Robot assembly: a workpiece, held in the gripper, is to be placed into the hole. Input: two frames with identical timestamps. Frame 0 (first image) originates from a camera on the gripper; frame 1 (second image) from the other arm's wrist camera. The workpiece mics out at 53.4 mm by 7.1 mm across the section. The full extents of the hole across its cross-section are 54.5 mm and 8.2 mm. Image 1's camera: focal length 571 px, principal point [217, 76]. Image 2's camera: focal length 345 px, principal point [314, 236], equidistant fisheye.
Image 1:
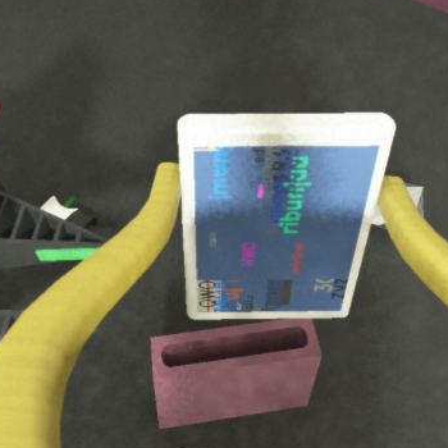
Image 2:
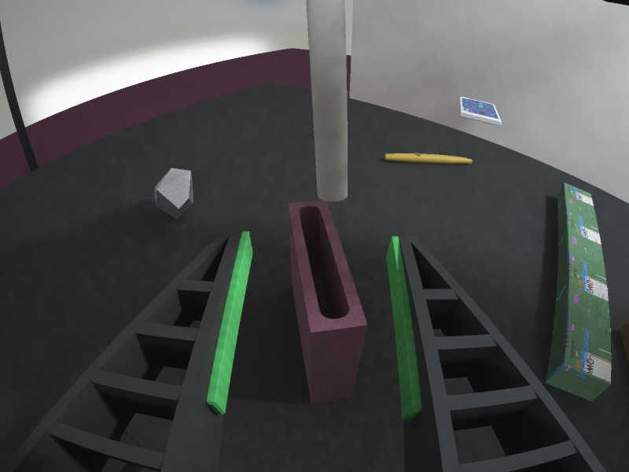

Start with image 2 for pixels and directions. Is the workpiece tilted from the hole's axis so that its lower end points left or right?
right
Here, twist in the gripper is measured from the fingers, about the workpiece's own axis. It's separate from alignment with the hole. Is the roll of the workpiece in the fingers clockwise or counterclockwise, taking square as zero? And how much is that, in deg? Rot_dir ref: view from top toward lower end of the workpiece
3.8° counterclockwise
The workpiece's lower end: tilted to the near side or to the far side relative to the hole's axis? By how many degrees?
0.8° to the far side
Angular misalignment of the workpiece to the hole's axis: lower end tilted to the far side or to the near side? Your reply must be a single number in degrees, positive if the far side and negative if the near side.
0.8
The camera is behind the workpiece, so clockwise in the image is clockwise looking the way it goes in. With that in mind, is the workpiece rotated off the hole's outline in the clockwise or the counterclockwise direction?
It's rotated off in the clockwise direction.
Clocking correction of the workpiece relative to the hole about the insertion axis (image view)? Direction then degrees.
CCW 7.7 deg
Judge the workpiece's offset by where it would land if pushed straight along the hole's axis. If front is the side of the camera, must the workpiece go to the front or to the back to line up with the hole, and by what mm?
To the front, 9.5 mm.
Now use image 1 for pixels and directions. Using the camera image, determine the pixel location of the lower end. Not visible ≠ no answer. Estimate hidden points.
[267, 310]
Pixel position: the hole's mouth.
[235, 346]
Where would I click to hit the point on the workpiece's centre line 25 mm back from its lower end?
[272, 264]
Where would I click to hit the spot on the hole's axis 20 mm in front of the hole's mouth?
[237, 319]
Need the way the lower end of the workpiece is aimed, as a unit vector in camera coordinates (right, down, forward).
[-0.01, 0.80, 0.60]
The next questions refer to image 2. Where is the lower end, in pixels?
[327, 154]
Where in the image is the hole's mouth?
[320, 252]
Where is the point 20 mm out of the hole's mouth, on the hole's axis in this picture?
[321, 200]
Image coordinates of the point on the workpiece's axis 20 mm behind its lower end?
[324, 90]
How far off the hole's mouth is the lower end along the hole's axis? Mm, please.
30.0 mm
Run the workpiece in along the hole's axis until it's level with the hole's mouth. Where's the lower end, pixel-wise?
[325, 234]
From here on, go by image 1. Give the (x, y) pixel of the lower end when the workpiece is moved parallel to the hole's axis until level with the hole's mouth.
[261, 351]
